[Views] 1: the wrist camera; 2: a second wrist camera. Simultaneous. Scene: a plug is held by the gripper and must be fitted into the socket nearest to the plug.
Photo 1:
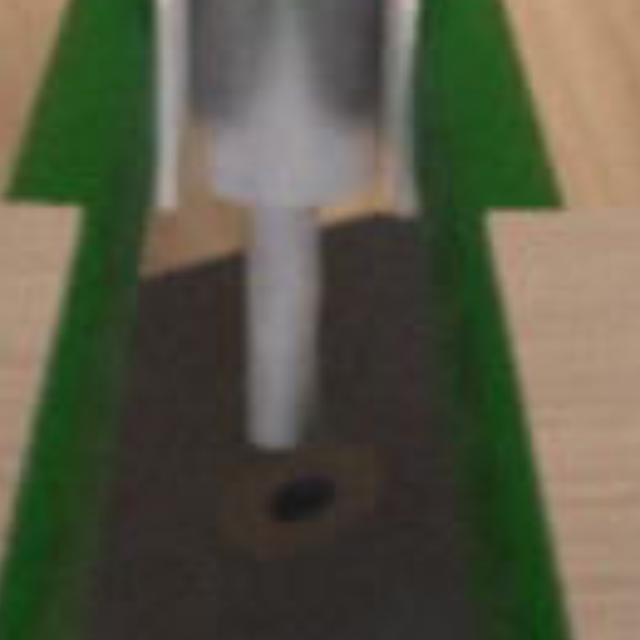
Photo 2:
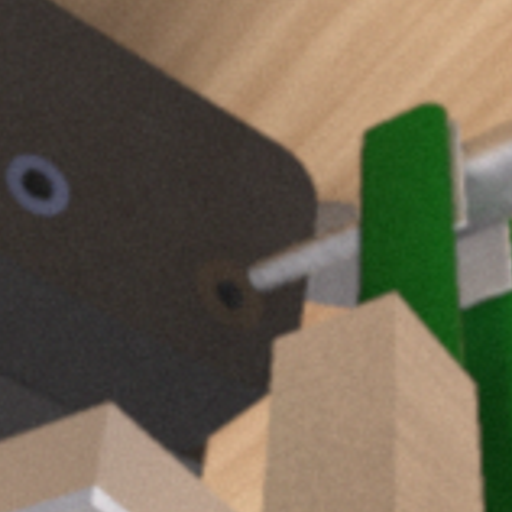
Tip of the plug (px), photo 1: [280, 438]
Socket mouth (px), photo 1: [302, 497]
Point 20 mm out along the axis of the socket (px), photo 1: [179, 235]
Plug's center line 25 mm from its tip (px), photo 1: [286, 47]
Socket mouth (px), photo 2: [230, 294]
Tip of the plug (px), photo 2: [254, 279]
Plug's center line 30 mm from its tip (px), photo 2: [466, 188]
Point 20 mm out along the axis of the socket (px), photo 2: [323, 215]
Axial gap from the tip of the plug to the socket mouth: 0.005 m
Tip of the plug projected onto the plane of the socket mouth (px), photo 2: [232, 297]
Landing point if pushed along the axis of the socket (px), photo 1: [309, 498]
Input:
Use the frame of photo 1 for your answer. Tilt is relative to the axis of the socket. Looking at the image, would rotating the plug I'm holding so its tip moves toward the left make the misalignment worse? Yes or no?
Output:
Yes
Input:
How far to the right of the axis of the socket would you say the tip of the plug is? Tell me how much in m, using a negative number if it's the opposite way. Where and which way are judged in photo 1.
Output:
0.000
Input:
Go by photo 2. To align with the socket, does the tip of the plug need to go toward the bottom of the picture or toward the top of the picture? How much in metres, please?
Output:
0.000 m
